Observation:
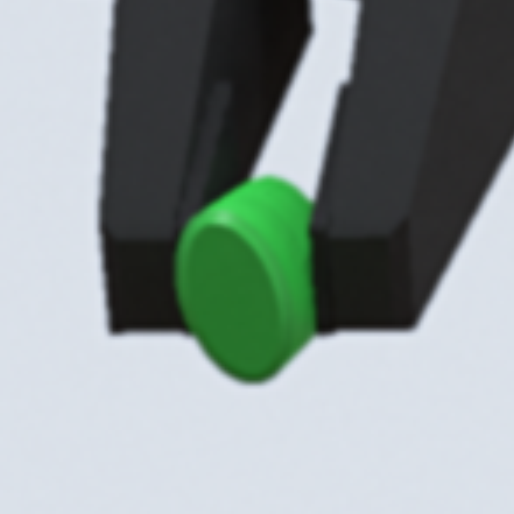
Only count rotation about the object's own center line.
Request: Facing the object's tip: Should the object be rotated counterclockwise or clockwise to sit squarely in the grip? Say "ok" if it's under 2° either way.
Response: clockwise

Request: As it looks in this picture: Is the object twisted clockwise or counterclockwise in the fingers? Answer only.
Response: counterclockwise

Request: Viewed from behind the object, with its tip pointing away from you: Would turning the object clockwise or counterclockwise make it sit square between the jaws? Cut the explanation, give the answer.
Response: counterclockwise
